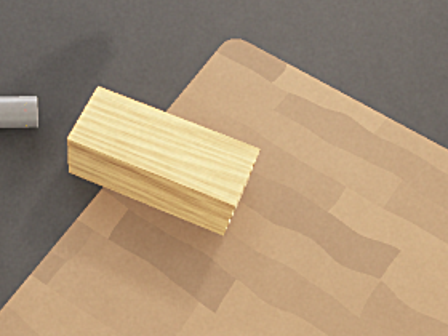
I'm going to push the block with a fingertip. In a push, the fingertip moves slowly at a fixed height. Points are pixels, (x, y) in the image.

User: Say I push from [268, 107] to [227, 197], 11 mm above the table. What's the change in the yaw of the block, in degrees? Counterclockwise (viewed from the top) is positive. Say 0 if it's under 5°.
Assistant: -31

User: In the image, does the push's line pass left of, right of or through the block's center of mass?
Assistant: Right of it

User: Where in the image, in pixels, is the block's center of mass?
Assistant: [160, 161]

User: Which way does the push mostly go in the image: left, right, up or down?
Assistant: down
